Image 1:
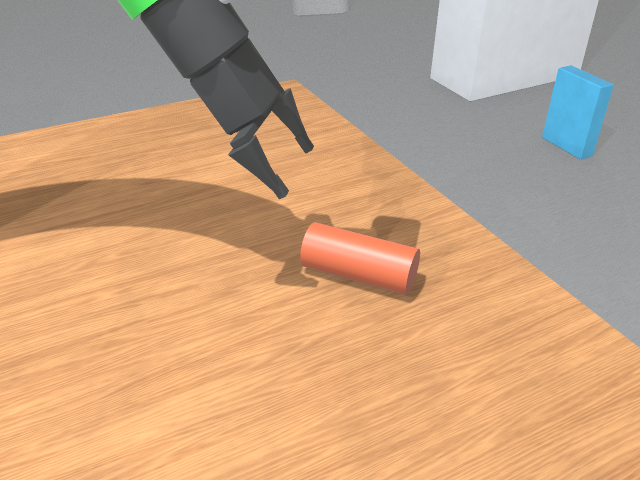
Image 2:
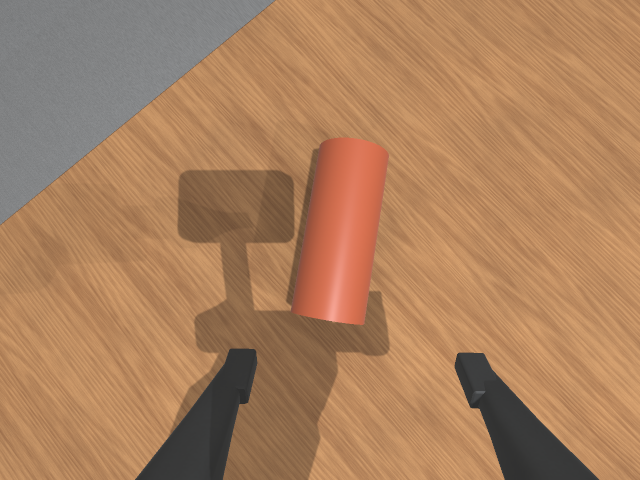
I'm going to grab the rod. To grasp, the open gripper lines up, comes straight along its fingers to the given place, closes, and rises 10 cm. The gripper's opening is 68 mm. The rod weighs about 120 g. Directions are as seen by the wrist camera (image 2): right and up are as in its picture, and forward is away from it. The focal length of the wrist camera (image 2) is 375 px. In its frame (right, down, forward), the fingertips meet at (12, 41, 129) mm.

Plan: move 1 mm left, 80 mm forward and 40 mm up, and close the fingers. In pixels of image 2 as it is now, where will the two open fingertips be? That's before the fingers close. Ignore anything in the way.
(279, 240) and (401, 242)

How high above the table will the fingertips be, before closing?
28 mm

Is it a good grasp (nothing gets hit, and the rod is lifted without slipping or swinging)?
Yes.
